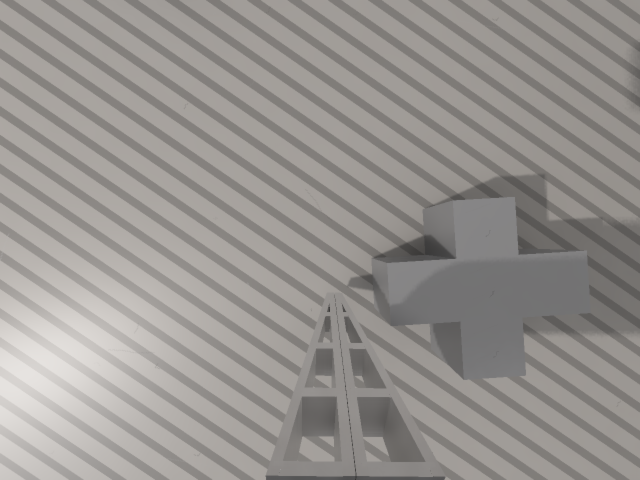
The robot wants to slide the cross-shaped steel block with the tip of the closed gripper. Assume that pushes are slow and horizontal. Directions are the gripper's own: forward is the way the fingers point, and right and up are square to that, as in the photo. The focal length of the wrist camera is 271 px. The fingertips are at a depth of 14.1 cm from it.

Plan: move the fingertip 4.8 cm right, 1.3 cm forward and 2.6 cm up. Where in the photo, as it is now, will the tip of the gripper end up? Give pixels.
(427, 242)

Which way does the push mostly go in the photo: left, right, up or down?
right

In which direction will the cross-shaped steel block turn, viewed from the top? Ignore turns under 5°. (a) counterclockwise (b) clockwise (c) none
b

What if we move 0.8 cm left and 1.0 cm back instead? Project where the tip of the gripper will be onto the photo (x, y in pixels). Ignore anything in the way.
(319, 308)

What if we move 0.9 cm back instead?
(335, 307)
